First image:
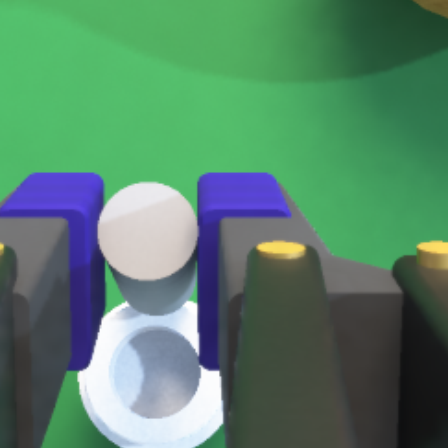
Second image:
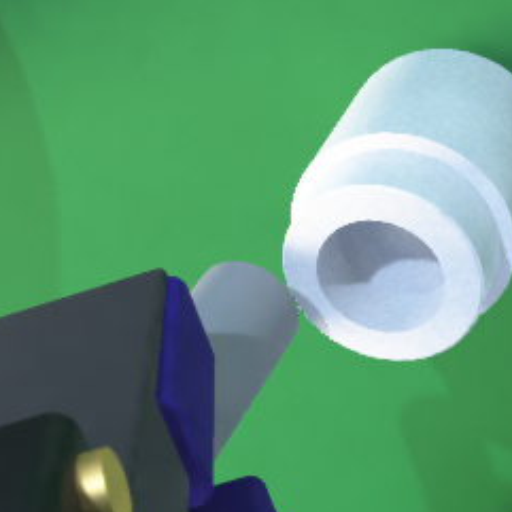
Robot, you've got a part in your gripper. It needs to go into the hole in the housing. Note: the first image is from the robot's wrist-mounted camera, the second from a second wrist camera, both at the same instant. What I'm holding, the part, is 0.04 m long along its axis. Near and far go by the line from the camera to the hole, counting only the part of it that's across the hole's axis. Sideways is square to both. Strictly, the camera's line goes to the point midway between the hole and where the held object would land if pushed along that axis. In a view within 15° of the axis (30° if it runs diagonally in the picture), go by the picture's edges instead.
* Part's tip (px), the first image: x=156, y=276
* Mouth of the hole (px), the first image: x=154, y=371
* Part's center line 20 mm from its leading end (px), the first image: x=152, y=256
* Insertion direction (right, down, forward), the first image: [0.03, 0.22, 0.97]
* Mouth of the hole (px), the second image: x=379, y=278
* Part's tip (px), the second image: x=246, y=308
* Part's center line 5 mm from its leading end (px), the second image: x=230, y=331
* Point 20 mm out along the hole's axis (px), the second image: x=328, y=379
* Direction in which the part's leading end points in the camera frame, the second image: [0.39, -0.52, 0.76]
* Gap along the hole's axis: 5.0 mm
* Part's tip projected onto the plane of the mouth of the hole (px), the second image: x=261, y=286
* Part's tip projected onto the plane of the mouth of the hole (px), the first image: x=158, y=280

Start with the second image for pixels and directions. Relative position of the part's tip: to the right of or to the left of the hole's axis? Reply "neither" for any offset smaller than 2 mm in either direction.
Left

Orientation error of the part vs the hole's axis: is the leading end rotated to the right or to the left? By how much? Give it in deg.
2° right

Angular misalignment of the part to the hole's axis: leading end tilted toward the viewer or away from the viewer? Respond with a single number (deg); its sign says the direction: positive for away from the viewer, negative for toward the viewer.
1

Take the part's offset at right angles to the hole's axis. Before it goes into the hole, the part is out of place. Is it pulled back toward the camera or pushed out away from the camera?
Pushed out
